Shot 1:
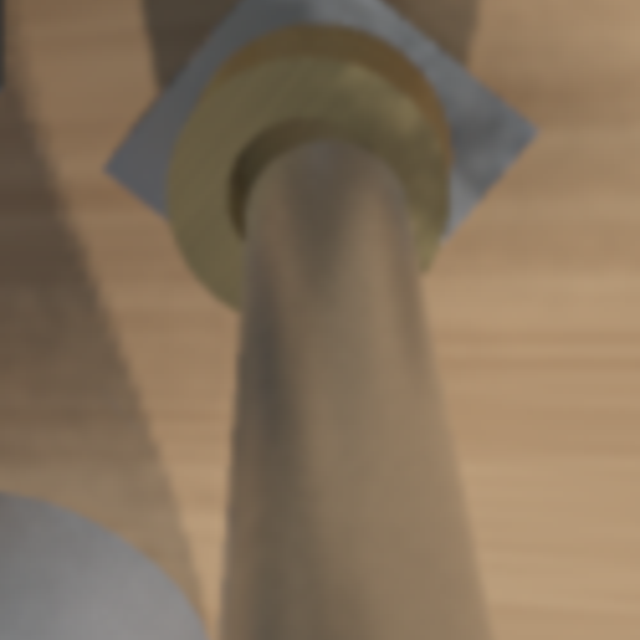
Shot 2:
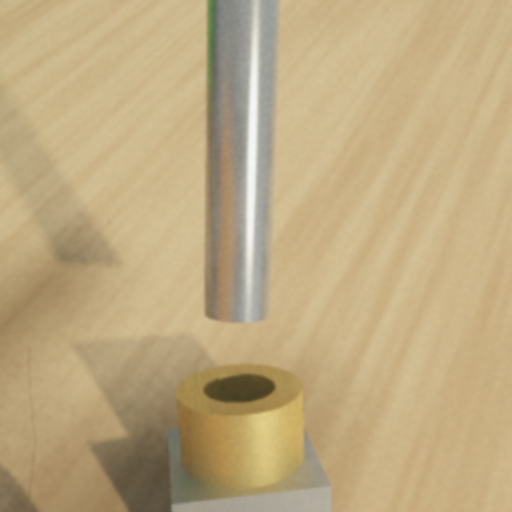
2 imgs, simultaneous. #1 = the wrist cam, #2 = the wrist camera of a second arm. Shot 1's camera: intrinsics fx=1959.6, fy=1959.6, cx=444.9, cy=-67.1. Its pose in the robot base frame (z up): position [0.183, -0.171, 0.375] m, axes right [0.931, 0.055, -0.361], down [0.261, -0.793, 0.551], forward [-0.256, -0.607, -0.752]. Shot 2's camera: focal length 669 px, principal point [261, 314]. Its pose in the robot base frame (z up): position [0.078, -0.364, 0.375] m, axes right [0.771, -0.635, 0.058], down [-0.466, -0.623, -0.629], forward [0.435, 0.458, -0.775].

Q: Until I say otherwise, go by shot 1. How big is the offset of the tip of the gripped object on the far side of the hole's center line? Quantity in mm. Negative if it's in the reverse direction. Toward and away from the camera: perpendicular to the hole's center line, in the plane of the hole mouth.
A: -3.1
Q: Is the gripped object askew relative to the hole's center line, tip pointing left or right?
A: Left
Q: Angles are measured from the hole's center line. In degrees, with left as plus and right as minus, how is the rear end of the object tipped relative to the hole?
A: -5°
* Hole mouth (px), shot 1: [308, 196]
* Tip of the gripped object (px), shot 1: [327, 219]
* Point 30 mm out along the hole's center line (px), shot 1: [279, 304]
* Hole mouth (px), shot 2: [239, 387]
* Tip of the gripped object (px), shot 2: [237, 314]
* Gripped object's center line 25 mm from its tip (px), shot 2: [239, 196]
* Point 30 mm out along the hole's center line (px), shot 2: [232, 251]
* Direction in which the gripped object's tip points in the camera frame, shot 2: [-0.03, 0.97, 0.24]
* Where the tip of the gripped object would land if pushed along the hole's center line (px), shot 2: [240, 380]
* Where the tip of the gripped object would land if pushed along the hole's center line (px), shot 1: [338, 171]
